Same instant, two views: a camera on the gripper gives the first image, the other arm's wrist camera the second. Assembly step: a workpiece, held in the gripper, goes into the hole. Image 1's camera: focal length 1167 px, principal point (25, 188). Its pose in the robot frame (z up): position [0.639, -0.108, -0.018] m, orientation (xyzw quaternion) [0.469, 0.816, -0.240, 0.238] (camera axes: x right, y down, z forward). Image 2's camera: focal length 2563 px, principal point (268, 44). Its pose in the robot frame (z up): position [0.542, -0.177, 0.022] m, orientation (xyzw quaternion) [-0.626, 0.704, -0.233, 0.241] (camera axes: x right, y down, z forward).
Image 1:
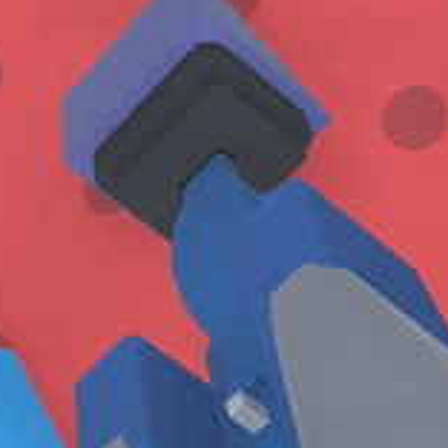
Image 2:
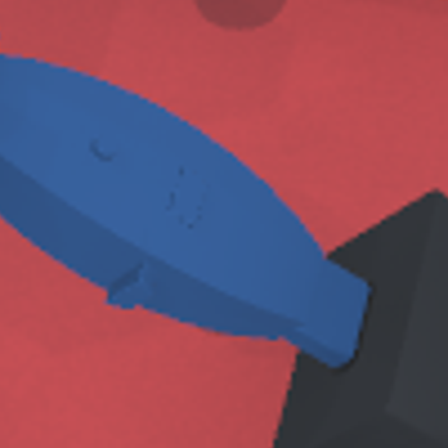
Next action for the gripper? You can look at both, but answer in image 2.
It's lined up and straight, so push it straight in.
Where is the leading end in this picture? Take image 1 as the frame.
(208, 176)
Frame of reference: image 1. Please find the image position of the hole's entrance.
(208, 175)
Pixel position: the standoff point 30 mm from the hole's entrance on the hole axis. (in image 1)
(246, 301)
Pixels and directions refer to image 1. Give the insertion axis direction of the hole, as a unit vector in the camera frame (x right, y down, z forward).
[0.00, -0.45, 0.89]
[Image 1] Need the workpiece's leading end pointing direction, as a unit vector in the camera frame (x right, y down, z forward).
[0.00, -0.45, 0.89]
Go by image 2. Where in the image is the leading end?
(352, 326)
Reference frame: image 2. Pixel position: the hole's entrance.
(353, 328)
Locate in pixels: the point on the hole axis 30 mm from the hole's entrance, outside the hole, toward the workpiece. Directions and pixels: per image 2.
(36, 140)
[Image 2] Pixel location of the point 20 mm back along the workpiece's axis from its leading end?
(143, 204)
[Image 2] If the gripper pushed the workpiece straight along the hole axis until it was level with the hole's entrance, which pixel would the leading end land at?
(353, 327)
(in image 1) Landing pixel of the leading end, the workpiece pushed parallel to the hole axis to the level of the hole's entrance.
(207, 176)
